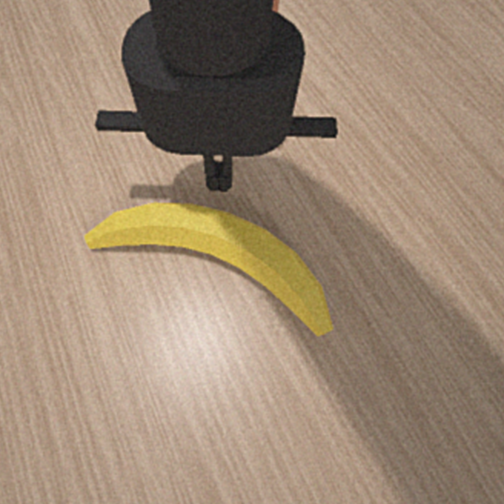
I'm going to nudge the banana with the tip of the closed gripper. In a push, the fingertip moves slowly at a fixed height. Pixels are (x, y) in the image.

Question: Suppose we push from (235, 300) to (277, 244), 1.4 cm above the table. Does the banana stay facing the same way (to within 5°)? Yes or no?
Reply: No
